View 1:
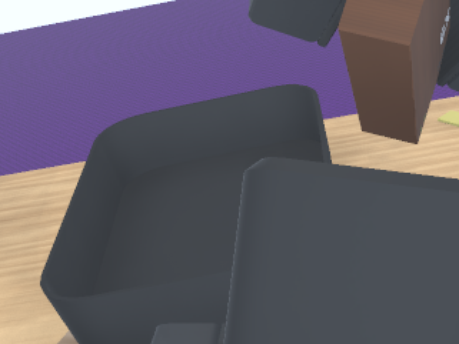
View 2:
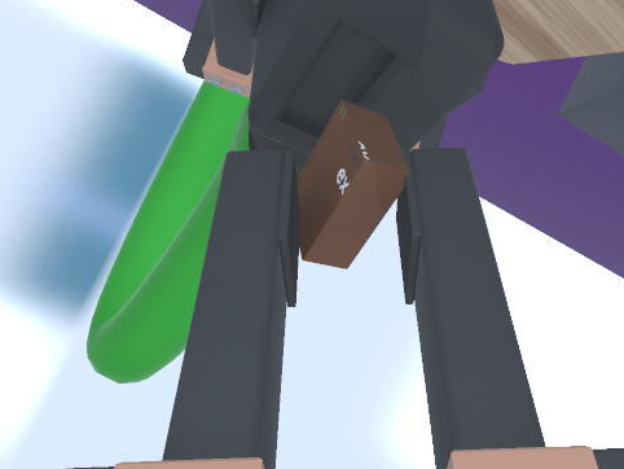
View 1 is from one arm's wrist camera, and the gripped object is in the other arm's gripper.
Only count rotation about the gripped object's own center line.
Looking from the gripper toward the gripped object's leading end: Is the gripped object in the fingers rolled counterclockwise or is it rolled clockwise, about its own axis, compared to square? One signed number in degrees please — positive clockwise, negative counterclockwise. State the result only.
29

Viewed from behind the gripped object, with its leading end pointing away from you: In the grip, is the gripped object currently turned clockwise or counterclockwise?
clockwise
